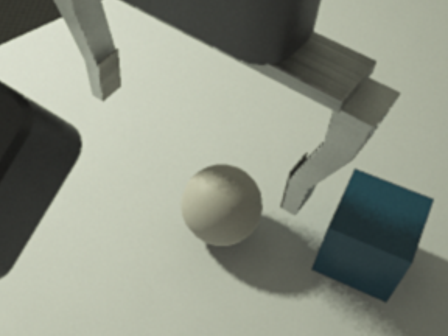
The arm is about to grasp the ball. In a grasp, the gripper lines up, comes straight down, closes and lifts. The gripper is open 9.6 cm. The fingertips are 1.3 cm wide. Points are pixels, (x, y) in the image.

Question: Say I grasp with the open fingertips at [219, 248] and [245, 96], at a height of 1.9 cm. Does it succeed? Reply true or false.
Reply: true
